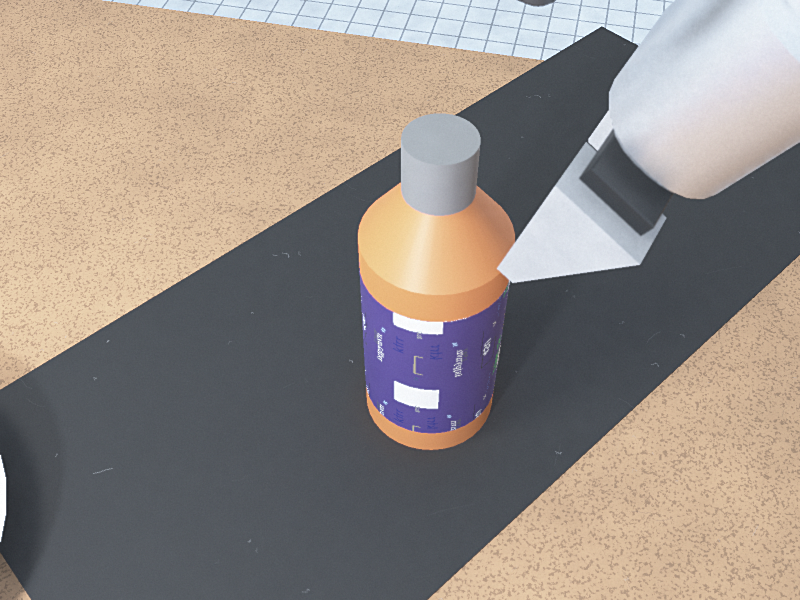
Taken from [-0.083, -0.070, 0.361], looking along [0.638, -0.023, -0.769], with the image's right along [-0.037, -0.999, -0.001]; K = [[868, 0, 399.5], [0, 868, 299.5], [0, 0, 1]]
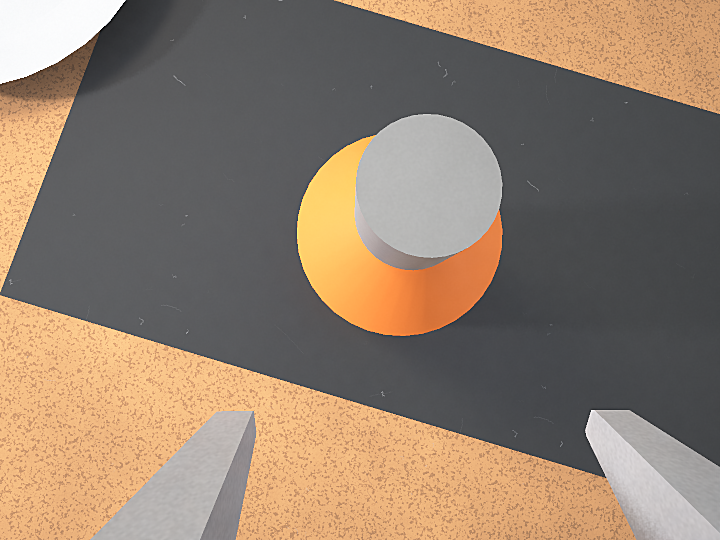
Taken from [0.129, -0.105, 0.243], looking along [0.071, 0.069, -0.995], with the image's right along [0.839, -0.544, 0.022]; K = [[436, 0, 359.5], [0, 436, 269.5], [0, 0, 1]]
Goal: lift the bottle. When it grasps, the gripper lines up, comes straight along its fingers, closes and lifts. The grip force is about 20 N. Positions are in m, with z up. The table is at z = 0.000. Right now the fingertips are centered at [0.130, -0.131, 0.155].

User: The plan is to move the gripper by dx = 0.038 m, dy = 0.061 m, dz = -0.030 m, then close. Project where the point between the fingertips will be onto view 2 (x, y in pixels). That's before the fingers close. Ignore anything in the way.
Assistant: [395, 131]

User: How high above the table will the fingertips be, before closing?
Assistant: 0.125 m

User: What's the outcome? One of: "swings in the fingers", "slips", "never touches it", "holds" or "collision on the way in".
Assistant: holds
